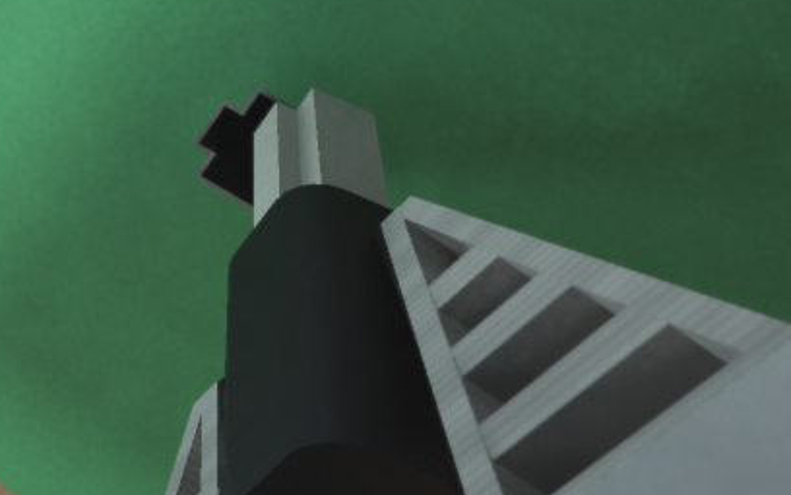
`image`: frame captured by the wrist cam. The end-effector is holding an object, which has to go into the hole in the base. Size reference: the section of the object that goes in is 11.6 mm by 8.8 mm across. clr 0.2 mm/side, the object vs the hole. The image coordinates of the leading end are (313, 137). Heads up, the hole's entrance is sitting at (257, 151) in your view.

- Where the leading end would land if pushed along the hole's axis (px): (311, 124)
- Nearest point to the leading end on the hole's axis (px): (258, 164)
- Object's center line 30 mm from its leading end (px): (337, 418)
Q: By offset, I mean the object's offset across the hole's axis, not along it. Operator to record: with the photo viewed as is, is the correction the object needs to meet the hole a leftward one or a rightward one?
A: Leftward
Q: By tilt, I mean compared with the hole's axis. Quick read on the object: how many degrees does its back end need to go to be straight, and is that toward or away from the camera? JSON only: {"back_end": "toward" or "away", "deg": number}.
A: {"back_end": "toward", "deg": 12.9}
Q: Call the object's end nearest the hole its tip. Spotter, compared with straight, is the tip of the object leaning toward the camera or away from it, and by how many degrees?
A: Toward the camera, 12.9°
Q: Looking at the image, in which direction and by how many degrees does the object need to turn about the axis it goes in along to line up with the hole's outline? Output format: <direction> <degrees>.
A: clockwise 5.3
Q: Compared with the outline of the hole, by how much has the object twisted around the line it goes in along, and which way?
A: Anticlockwise, 5.3°.
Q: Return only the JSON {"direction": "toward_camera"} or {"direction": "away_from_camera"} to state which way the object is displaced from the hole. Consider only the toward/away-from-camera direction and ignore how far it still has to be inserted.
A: {"direction": "toward_camera"}
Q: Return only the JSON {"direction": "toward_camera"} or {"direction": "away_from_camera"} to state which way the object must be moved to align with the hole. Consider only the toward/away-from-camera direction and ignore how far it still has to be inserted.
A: {"direction": "away_from_camera"}
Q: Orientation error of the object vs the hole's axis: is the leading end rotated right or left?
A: Right
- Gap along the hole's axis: 2.8 mm
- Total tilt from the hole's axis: 13.5 degrees
